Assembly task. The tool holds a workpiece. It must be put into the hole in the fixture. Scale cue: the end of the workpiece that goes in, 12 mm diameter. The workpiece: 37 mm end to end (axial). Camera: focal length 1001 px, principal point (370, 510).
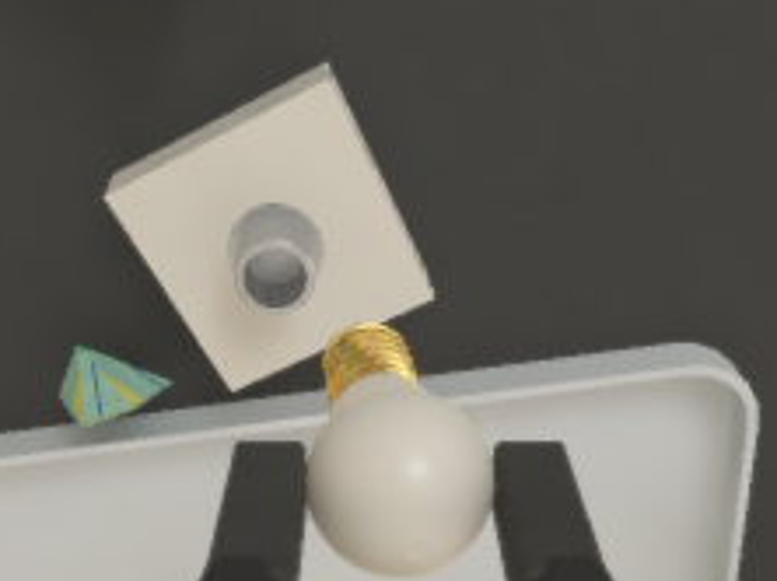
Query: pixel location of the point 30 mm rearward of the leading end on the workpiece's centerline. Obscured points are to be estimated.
(406, 507)
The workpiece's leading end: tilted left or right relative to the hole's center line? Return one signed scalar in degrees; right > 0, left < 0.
-5.8
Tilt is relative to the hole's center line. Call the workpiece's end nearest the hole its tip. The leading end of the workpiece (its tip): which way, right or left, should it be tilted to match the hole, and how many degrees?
Right, 5.8°
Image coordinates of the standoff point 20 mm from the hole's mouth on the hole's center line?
(273, 324)
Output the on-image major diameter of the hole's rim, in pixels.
65 px
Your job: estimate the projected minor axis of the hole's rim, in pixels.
60 px
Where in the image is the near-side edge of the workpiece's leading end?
(365, 321)
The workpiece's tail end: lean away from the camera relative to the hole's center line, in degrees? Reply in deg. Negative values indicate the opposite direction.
7.0
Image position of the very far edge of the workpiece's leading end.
(363, 391)
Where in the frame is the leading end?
(364, 357)
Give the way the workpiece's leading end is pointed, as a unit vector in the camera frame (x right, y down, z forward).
[-0.16, -0.68, 0.71]
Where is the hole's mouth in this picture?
(275, 278)
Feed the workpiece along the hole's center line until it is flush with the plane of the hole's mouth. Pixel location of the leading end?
(343, 189)
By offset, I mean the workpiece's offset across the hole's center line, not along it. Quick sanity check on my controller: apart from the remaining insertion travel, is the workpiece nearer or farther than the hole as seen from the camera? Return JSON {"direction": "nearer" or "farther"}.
{"direction": "nearer"}
